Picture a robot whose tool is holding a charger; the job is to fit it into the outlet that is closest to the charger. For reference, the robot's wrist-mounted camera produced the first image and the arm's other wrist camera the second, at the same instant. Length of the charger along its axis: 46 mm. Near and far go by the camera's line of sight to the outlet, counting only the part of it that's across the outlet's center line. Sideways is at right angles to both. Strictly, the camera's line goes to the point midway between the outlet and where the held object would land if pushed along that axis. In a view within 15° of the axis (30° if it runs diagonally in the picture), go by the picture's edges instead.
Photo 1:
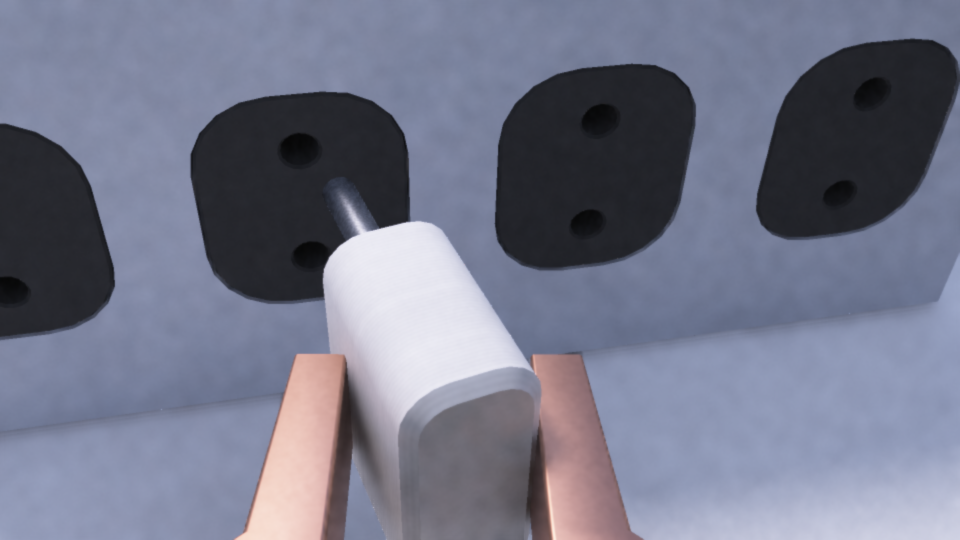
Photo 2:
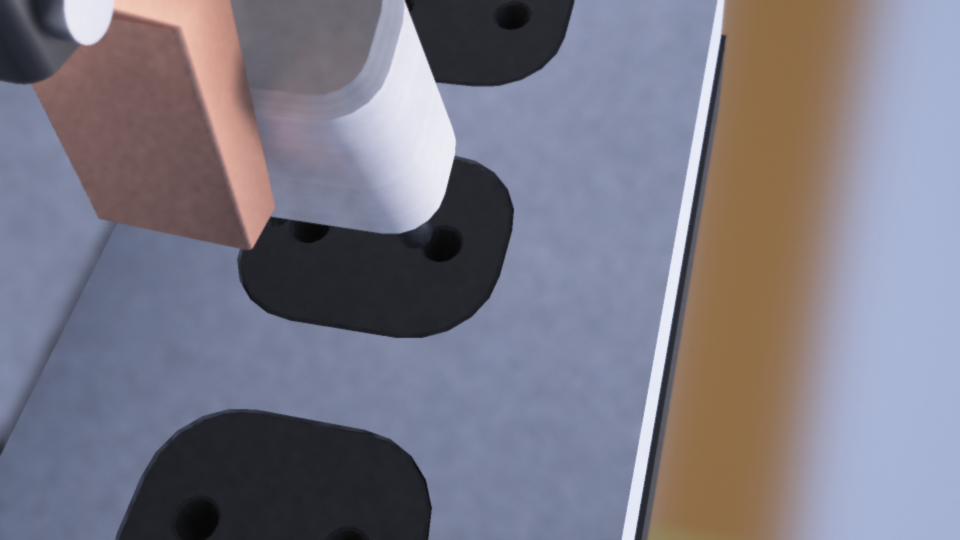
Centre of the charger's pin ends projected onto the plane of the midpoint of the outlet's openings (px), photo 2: (360, 258)
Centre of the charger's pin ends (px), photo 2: (345, 223)
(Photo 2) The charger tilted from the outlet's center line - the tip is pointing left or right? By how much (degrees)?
Right, 6 degrees
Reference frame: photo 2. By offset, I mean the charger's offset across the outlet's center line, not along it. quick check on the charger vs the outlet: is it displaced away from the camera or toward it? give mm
toward the camera, 3 mm
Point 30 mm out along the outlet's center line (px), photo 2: (317, 86)
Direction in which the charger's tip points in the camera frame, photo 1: [-0.40, -0.60, 0.69]
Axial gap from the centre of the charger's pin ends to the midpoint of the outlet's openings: 0.9 cm
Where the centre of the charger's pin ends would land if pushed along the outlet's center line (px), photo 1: (335, 207)
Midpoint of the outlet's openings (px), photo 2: (374, 234)
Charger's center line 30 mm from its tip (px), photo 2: (264, 108)
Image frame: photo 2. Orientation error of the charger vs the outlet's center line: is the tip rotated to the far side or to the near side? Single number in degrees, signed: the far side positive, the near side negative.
10
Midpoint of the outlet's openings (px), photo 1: (306, 206)
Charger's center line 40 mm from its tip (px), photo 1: (452, 457)
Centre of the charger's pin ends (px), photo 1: (342, 245)
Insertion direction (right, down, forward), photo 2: [0.13, 0.52, 0.84]
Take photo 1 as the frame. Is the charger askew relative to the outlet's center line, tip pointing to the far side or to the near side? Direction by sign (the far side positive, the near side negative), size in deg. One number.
1
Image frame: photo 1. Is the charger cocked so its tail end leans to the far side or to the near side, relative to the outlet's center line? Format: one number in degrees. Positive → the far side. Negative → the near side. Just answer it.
-1
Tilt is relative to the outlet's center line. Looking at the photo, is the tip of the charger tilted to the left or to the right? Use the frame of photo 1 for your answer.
To the left.
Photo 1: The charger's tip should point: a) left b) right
b
